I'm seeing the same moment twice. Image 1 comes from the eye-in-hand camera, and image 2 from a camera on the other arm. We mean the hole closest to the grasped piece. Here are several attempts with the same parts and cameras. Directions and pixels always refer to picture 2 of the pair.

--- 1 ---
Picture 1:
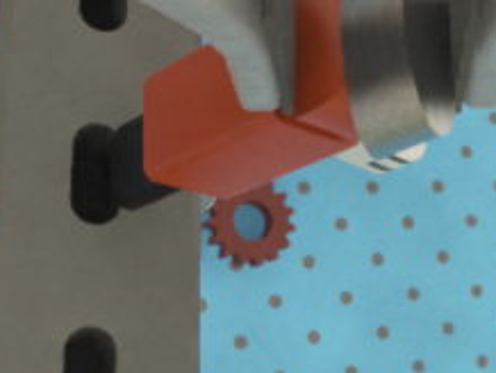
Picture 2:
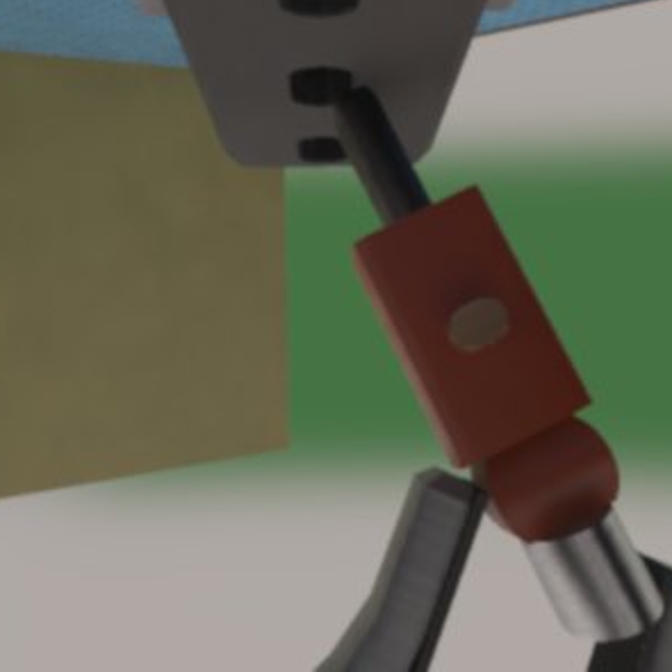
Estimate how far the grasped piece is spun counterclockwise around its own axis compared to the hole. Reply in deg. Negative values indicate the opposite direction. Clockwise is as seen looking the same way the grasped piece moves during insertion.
1
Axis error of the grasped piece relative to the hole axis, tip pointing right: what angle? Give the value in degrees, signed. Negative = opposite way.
-25
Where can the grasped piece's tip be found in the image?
(351, 105)
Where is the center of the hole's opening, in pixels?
(321, 87)
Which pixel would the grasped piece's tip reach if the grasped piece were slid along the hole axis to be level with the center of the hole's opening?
(350, 87)

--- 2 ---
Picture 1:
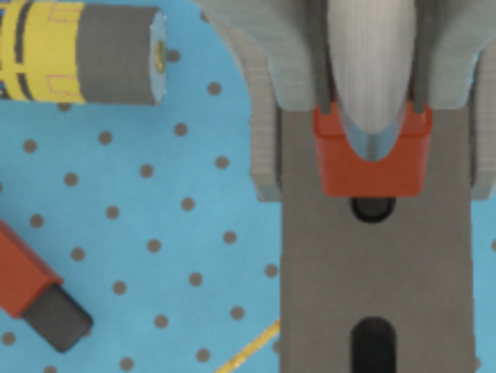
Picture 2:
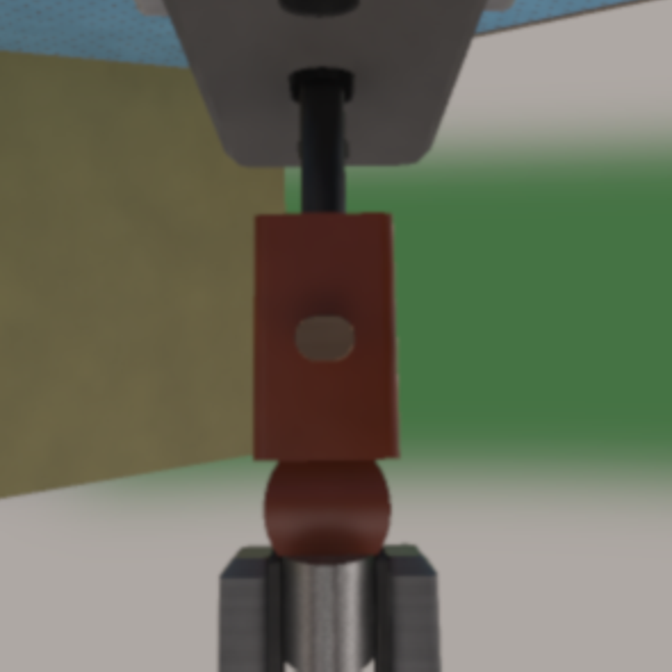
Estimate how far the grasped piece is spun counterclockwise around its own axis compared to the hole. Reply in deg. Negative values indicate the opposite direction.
0
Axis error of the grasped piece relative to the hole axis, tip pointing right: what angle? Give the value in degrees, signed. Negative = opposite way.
0
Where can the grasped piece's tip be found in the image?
(322, 92)
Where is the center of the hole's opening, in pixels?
(321, 87)
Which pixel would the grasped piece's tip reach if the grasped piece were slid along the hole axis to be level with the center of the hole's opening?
(322, 89)

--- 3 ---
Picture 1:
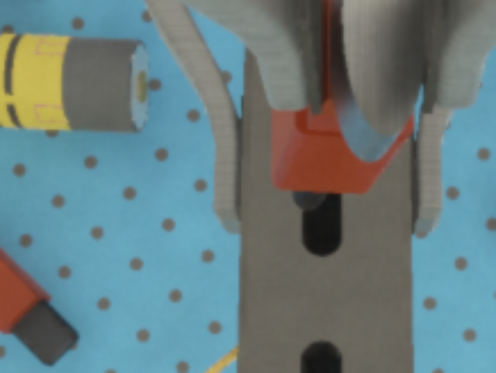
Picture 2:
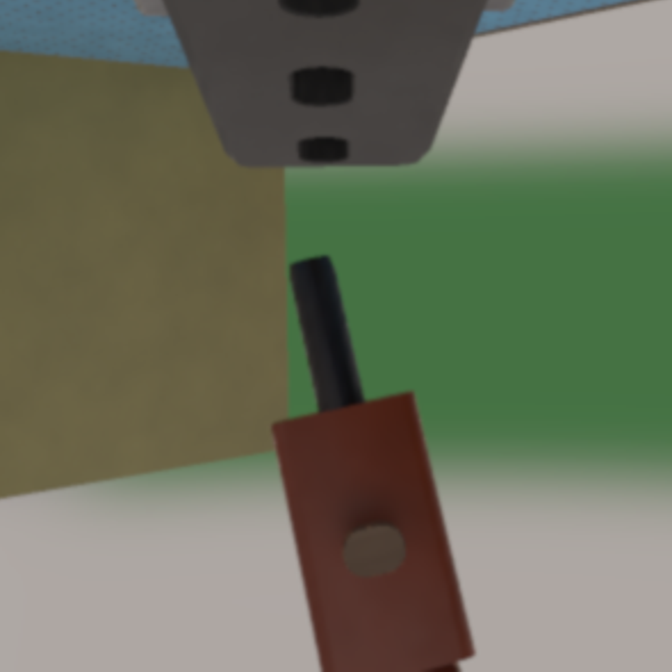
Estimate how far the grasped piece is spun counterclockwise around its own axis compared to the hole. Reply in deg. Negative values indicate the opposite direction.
0
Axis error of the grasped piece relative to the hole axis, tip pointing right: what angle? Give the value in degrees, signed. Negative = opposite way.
-12
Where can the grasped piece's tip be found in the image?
(310, 264)
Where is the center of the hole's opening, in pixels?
(321, 87)
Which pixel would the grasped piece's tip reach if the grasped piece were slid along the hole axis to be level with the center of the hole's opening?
(308, 85)
